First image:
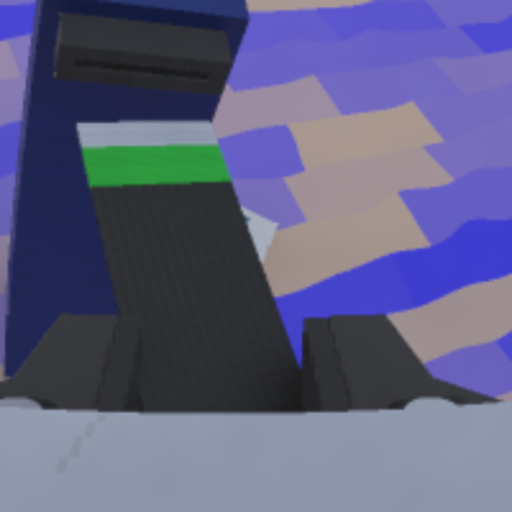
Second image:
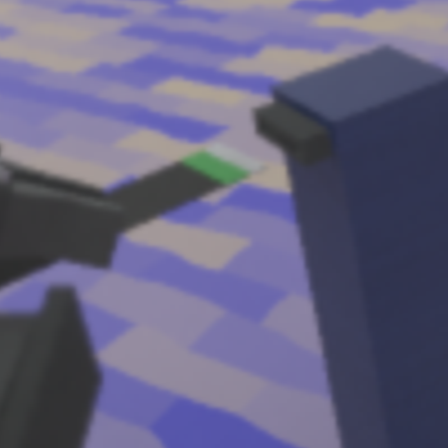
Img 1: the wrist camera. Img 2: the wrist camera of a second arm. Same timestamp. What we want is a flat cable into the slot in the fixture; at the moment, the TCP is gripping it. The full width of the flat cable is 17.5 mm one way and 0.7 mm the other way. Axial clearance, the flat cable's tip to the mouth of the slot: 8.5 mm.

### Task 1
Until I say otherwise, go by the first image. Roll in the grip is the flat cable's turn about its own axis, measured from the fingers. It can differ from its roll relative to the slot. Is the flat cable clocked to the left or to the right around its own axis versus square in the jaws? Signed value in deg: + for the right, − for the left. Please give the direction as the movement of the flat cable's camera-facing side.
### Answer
+16
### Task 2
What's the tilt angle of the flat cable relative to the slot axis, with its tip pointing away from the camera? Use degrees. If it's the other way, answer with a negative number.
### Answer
-1
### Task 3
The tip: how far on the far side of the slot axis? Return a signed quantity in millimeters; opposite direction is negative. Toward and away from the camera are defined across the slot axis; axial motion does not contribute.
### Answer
+1.0
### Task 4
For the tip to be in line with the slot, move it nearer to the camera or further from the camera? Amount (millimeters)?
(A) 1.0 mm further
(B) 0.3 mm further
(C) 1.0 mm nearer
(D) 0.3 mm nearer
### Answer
C
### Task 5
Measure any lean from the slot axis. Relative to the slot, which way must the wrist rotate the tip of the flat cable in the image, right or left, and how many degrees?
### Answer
Right, 9 degrees
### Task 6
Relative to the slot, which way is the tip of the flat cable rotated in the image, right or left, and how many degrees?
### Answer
Left, 9 degrees
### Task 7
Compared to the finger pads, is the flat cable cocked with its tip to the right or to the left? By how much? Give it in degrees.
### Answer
16 degrees left
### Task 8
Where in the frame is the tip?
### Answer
(144,123)
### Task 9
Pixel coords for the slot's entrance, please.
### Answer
(142,71)
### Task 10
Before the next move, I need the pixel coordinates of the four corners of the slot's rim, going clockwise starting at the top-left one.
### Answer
(75,60), (209,74), (207,81), (74,67)
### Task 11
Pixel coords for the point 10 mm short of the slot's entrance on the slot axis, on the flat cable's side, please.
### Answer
(146,127)
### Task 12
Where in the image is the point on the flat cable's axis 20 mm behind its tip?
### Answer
(183,254)
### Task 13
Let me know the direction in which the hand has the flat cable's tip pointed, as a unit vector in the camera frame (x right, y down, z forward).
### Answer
[-0.27, -0.72, 0.63]
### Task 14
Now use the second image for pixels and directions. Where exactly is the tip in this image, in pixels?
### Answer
(242,155)
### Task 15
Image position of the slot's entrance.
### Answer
(277,137)
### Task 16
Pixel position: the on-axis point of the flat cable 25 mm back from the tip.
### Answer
(137,201)
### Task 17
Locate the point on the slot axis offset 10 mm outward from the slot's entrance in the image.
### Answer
(235,153)
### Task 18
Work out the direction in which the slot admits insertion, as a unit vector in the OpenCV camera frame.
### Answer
[0.82, -0.34, 0.46]
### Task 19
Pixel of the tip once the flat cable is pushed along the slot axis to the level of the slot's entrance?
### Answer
(278,141)
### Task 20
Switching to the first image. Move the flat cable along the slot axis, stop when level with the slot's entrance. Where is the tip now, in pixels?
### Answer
(141,76)
